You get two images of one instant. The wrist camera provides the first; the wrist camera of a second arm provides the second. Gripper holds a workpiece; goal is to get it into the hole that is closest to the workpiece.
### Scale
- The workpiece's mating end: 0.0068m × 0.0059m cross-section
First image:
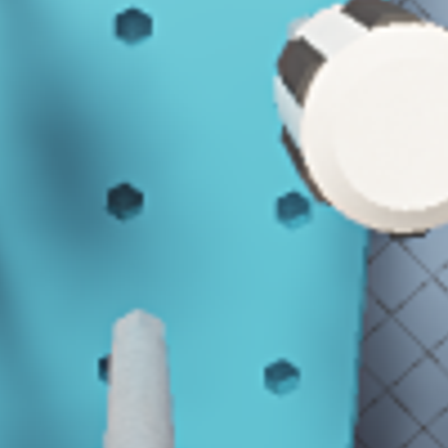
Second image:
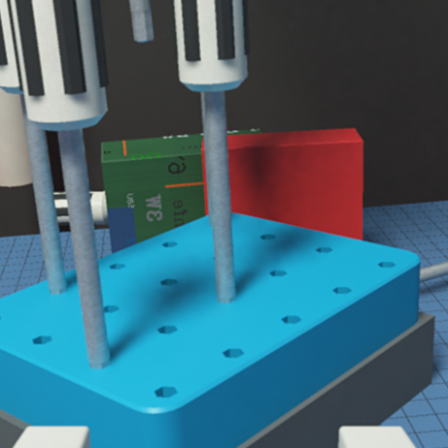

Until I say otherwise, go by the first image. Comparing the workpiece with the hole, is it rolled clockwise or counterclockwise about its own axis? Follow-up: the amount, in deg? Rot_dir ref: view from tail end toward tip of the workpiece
counterclockwise, 3°
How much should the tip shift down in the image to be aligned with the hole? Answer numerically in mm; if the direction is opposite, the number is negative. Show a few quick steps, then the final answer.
Tip at [139, 334], hole at [124, 202]
Gap along the axis ≈ 88.8 mm
Pushed straight in, it lands at [139, 207]
Its miss has a component of 5.7 px down in the image
Scale that way ≈ 5.69 px/mm
Offset = 5.7 / 5.69 = 1.0 mm
Answer: -1.0
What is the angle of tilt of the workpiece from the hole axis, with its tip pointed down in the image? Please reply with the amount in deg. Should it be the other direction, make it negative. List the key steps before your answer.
Tip at [139, 334]
30 mm back along its center line: [139, 397]
If it were straight, that would be at [139, 403]
The difference has a component of 6.1 px up in the image
At about 8.88 px/mm, that's 6.1 / 8.88 = 0.7 mm
Its tail end leans asin(0.7 / 30) = 1° that way, so its tip points down in the image
Answer: 1
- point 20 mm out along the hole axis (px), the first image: [123, 223]
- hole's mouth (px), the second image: [168, 282]
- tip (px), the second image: [144, 40]
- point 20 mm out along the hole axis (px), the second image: [164, 232]
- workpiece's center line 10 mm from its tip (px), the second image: [140, 10]
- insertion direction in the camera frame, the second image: [0.06, 0.91, 0.40]
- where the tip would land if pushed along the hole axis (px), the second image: [165, 279]
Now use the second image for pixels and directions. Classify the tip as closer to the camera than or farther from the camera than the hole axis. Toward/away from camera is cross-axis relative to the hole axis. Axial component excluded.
farther
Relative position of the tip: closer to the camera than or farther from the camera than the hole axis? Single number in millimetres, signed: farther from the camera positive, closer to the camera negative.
2.5
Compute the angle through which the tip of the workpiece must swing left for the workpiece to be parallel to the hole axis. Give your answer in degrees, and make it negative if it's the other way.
1
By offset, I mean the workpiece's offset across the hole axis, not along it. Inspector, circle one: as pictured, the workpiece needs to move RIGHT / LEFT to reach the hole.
Right
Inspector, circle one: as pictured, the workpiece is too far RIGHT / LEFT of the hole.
Left
